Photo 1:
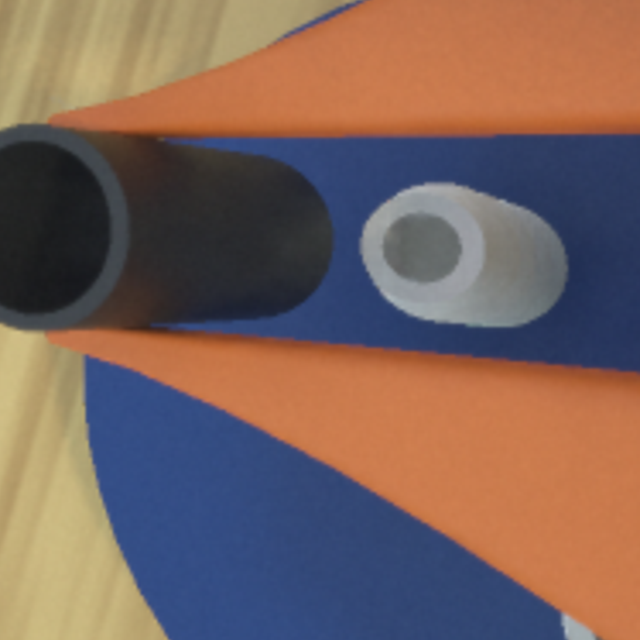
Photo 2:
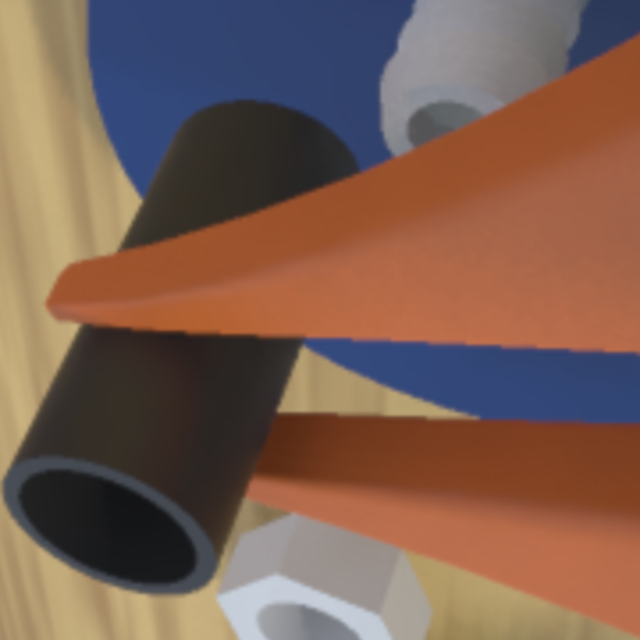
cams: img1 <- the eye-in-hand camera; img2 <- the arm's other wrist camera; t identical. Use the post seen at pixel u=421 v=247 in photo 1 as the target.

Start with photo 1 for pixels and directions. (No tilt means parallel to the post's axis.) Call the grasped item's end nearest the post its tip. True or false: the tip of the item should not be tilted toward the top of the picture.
True

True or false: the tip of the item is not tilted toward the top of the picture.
False

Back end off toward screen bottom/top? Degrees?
Toward screen bottom, 4°

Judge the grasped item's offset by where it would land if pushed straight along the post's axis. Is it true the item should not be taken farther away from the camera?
Yes
